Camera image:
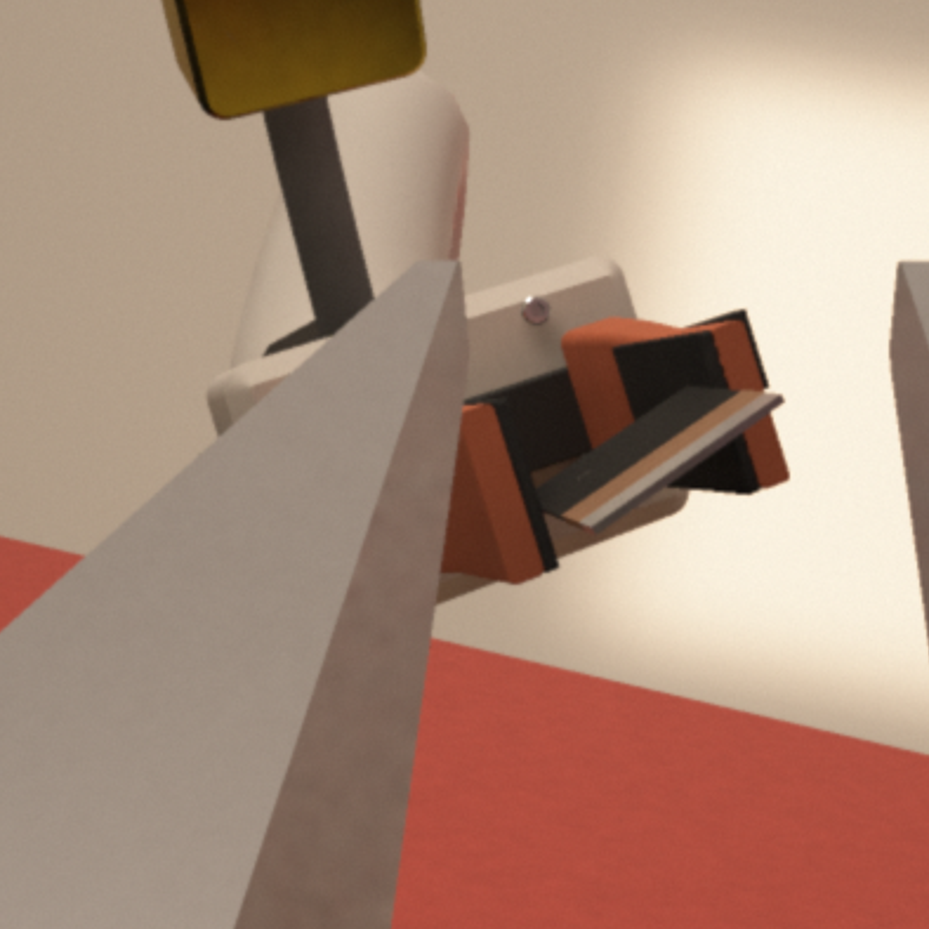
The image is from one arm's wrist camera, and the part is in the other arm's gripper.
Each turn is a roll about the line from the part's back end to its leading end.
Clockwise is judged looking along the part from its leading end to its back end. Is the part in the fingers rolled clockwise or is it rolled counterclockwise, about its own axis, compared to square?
Counterclockwise
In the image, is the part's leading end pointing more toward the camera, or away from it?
Toward
